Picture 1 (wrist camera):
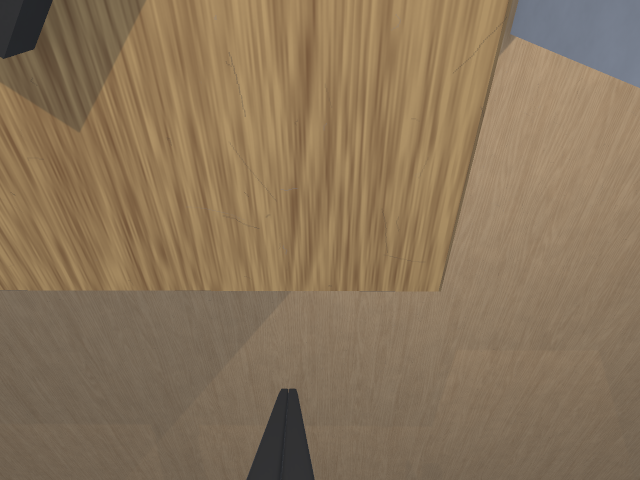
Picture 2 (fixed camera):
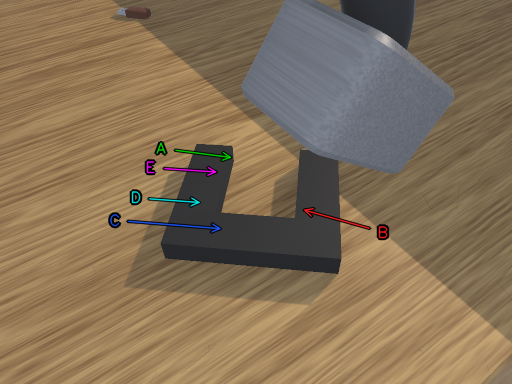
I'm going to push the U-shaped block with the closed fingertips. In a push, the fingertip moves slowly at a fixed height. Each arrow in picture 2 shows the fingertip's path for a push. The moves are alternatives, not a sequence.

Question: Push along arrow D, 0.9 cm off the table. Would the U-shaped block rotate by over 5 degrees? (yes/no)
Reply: no

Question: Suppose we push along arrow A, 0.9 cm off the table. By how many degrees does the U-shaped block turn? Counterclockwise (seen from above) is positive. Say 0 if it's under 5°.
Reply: -15

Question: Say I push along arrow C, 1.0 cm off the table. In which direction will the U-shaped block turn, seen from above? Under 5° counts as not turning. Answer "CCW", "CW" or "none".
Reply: CCW
